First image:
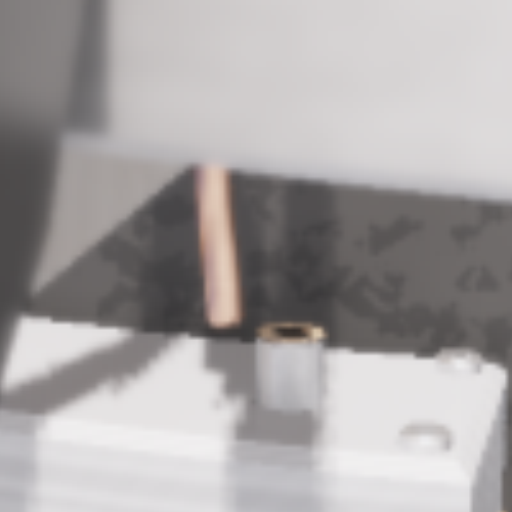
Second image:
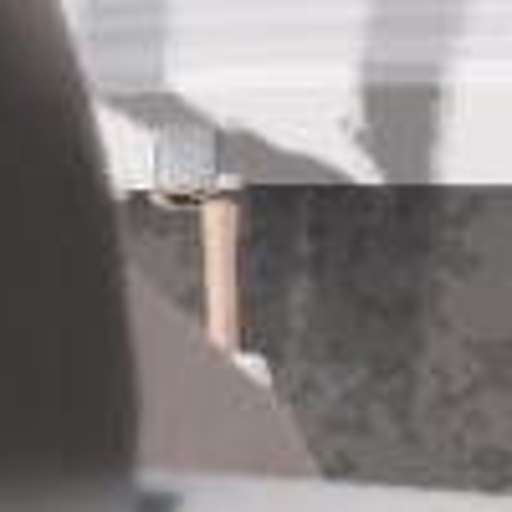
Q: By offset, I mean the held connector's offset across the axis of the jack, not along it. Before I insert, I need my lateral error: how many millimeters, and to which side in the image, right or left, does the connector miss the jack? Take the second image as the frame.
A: 4.0 mm, right

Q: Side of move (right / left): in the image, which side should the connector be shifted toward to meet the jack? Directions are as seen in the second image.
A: Left

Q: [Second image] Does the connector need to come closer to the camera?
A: No.

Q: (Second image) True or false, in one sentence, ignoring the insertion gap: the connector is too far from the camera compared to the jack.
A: False, it is not too far from the camera.

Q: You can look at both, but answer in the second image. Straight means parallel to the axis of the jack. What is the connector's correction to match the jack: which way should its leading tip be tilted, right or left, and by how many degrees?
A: Right, 7 degrees
